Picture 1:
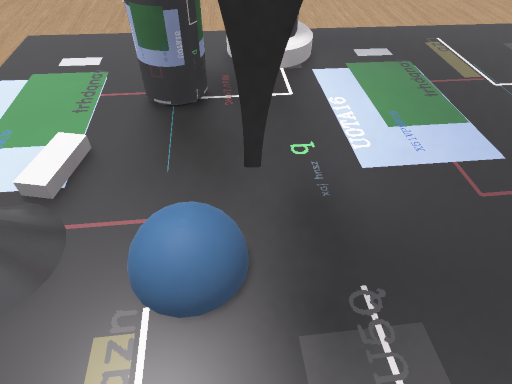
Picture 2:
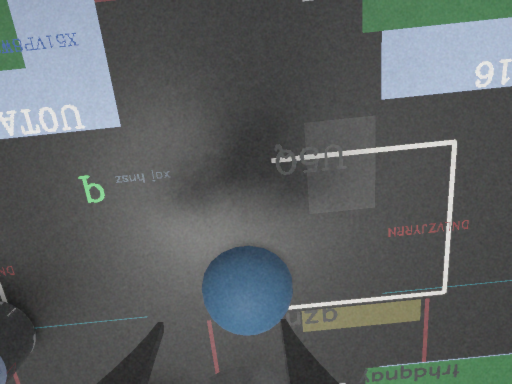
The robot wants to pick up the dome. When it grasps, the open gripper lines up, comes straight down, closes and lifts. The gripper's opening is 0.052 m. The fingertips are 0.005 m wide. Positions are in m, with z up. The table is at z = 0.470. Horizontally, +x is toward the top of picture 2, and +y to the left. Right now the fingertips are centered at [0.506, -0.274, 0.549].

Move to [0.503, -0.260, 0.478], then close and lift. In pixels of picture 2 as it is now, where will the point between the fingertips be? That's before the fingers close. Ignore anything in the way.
[207, 255]

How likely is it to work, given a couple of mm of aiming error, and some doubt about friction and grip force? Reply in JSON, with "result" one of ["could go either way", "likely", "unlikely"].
{"result": "unlikely"}
